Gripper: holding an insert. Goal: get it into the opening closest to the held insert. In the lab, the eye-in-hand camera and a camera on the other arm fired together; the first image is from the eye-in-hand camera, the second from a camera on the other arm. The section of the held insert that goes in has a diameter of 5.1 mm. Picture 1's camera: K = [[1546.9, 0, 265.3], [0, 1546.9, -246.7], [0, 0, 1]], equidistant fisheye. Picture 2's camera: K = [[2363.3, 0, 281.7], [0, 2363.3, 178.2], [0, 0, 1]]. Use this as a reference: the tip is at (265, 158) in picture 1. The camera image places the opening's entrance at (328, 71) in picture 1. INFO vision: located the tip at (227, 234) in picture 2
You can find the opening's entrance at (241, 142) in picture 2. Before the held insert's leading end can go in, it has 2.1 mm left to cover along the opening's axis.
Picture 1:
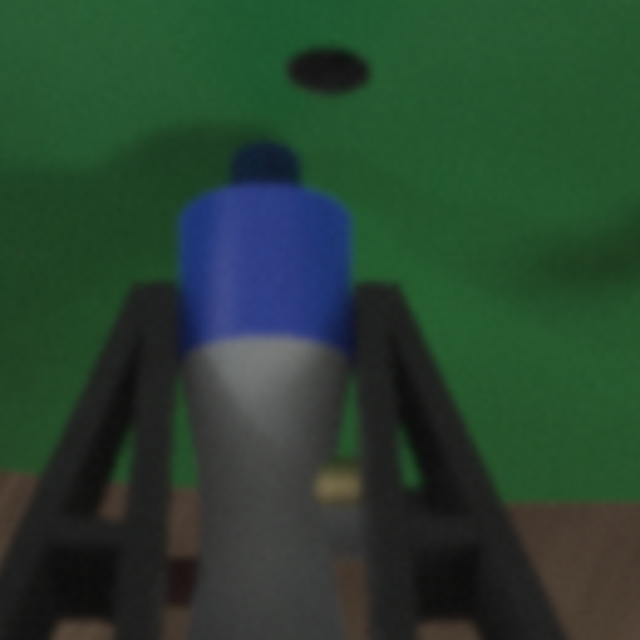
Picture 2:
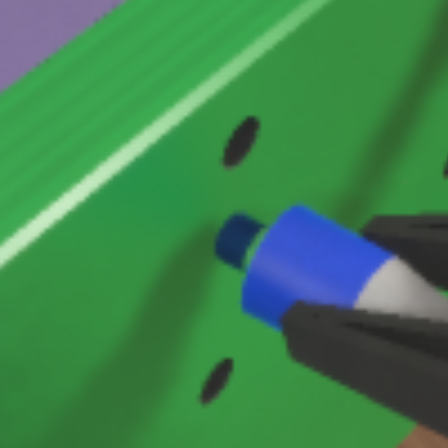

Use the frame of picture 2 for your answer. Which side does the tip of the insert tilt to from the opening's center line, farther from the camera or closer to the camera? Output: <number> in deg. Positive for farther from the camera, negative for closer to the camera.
-3
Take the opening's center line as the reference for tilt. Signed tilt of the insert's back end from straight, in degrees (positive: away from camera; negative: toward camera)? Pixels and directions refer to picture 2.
+3°
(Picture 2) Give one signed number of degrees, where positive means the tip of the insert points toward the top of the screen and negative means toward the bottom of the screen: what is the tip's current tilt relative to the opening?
-3
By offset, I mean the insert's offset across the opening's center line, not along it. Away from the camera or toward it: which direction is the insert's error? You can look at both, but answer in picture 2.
Away from the camera.
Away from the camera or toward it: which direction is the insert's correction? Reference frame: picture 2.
Toward the camera.
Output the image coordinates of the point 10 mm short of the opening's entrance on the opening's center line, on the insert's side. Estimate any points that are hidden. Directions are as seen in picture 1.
(321, 203)
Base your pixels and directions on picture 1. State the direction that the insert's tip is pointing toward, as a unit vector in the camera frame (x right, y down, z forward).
[0.00, -0.69, 0.72]
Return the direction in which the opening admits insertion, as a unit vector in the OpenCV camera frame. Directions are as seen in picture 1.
[0.07, -0.69, 0.72]
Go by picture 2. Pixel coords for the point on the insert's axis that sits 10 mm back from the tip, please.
(315, 281)
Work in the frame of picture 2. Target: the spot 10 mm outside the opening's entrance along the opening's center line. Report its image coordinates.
(326, 192)
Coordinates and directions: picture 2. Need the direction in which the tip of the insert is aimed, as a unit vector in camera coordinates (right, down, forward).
[-0.84, -0.43, 0.34]
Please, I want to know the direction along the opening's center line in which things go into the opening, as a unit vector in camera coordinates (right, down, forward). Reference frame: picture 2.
[-0.80, -0.46, 0.38]
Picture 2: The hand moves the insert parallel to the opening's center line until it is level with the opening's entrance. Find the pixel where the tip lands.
(209, 223)
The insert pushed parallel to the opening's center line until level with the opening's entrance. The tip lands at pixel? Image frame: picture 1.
(267, 132)
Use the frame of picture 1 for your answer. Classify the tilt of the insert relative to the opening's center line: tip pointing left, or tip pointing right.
left
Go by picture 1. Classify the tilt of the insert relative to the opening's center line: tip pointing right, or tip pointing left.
left
